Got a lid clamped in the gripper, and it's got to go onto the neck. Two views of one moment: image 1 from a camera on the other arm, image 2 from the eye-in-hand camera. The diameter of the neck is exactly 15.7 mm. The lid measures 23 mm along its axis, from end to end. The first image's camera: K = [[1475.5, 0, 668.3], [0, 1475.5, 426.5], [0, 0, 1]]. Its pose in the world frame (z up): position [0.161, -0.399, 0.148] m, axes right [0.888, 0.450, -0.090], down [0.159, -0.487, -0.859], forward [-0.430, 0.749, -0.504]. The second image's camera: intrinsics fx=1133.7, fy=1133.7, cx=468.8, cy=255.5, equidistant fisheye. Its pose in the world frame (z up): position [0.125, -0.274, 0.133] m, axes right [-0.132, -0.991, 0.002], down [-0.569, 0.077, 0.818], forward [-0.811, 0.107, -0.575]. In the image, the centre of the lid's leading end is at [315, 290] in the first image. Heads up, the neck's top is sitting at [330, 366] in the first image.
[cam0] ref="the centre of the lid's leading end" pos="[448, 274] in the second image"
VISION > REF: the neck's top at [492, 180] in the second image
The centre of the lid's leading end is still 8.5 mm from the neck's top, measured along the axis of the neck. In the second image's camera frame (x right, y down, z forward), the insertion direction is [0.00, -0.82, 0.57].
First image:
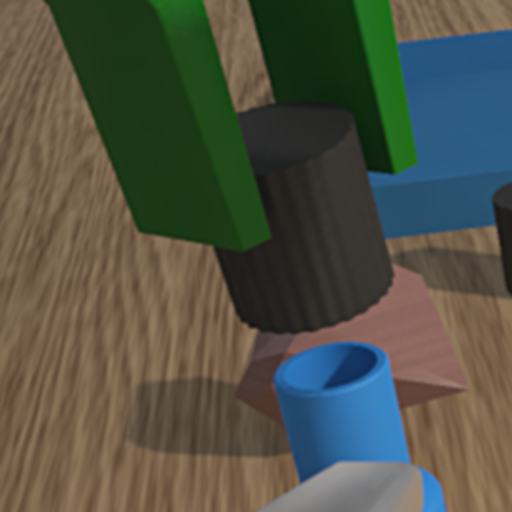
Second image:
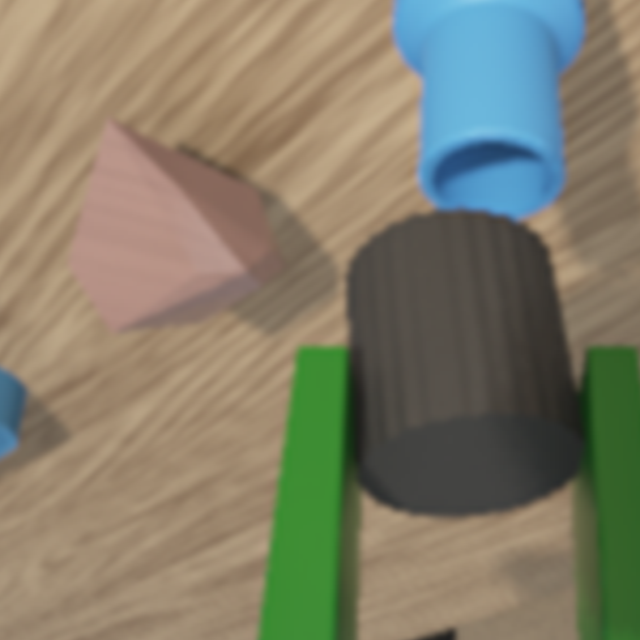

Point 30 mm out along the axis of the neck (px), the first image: [282, 158]
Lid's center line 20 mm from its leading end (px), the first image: [275, 159]
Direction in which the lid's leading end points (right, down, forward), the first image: [0.12, 0.80, 0.59]
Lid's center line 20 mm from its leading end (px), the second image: [469, 441]
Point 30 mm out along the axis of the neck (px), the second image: [496, 435]
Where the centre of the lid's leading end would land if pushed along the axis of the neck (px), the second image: [449, 210]
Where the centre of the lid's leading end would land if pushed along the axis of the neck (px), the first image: [327, 345]

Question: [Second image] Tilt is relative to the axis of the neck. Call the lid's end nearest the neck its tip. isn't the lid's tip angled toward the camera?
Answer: no

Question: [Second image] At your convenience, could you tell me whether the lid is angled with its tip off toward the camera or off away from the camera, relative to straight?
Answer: Away

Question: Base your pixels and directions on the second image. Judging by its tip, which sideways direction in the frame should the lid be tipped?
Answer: Right

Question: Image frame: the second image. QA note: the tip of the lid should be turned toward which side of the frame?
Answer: Right

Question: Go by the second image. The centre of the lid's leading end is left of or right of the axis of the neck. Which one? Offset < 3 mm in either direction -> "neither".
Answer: Left

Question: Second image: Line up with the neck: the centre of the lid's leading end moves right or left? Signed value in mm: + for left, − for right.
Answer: -4.6

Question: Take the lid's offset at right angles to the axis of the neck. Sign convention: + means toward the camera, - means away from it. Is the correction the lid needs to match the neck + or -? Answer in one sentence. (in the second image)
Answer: The correction is +.

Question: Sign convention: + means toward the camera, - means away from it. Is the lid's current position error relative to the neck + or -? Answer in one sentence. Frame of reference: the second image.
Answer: The error is -.

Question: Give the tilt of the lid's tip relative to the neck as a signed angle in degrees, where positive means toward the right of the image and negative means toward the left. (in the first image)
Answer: +3.4°

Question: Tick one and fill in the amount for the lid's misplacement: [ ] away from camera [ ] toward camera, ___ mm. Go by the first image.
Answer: Away from camera, 7.0 mm

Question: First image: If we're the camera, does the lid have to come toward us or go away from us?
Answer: toward us
